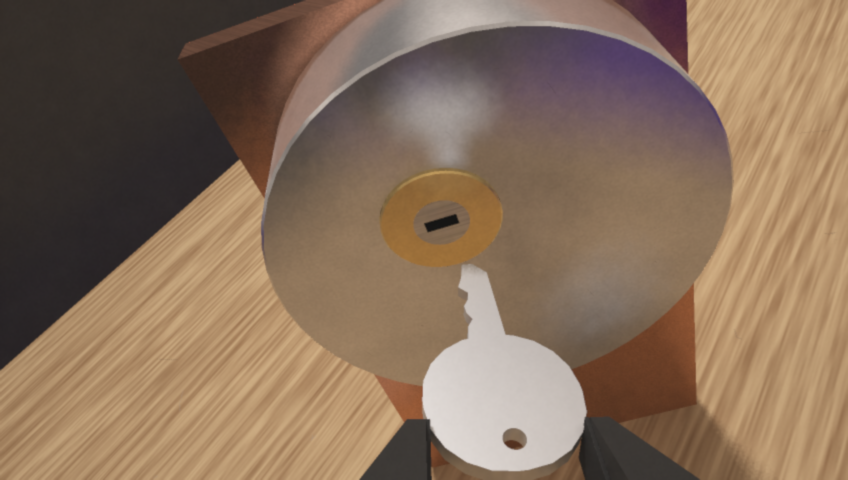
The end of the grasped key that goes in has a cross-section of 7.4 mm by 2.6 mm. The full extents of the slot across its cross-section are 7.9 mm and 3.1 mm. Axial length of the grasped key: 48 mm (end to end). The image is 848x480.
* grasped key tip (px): (466, 268)
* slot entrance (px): (441, 223)
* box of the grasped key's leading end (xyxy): [461, 263, 471, 273]
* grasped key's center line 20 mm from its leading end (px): (485, 339)
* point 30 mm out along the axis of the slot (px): (457, 318)
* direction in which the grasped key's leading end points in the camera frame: [-0.13, -0.64, 0.76]
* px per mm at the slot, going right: 4.3
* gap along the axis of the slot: 16 mm
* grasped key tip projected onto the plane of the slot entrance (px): (457, 223)
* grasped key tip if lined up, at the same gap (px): (449, 269)

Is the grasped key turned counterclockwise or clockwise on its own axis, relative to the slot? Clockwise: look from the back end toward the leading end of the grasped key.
clockwise

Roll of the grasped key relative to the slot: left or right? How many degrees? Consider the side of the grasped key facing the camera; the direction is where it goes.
18° right

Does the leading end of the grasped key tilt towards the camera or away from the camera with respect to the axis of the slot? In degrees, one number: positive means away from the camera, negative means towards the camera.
0

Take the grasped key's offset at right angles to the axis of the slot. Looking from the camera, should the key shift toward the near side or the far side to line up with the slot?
Near side

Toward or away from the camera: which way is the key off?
Away from the camera

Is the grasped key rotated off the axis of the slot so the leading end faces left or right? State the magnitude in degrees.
3° left

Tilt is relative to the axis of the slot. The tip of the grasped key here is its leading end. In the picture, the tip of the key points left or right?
left
